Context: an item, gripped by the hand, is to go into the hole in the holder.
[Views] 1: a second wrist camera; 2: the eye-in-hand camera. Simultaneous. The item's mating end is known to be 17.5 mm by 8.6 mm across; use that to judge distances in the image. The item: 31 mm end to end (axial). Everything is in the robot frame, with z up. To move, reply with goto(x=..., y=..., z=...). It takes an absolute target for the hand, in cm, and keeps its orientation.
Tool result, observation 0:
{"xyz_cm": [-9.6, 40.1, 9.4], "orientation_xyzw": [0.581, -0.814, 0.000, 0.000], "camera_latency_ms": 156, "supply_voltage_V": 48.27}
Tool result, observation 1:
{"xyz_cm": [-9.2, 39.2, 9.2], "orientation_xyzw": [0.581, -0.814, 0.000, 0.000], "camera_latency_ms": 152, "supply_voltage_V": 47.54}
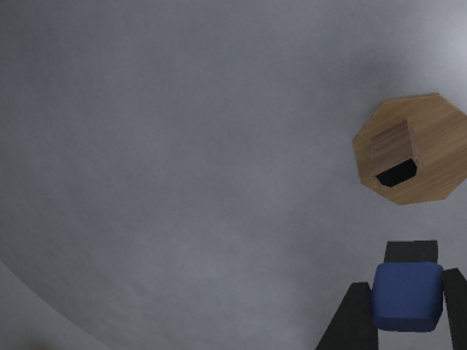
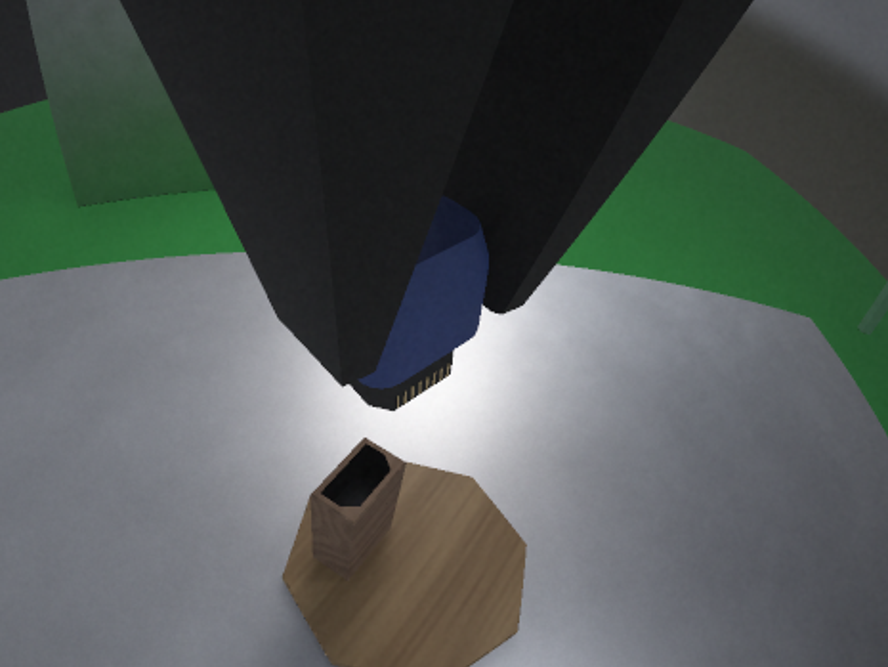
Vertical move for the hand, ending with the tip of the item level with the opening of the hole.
goto(x=-9.2, y=39.2, z=5.4)
